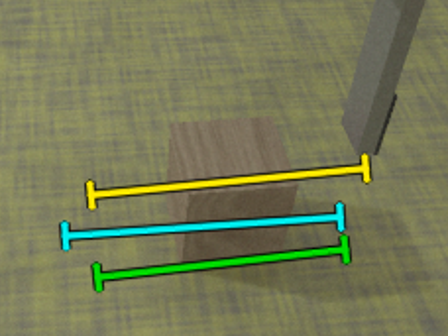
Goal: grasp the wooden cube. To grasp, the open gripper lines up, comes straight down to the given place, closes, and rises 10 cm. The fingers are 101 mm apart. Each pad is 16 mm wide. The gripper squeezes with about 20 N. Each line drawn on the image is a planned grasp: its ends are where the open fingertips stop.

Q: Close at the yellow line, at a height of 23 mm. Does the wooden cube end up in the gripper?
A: Yes
